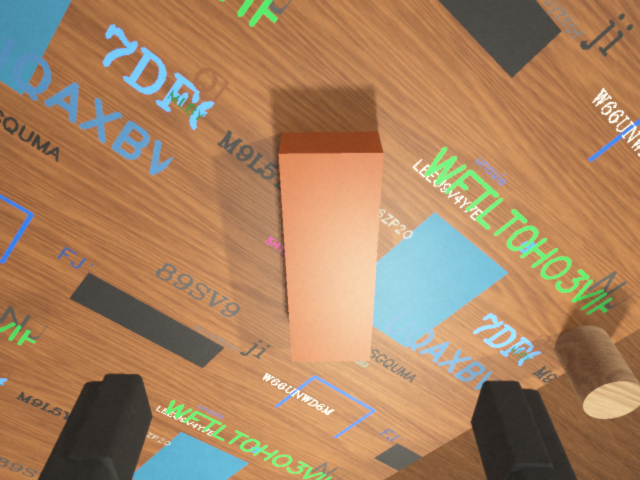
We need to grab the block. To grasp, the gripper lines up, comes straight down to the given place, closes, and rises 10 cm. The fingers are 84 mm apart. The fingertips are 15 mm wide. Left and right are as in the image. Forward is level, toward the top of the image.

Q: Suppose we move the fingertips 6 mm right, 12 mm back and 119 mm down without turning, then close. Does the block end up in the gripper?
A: Yes

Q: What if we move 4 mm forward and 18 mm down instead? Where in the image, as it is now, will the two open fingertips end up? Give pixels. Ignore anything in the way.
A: (163, 333) and (462, 339)
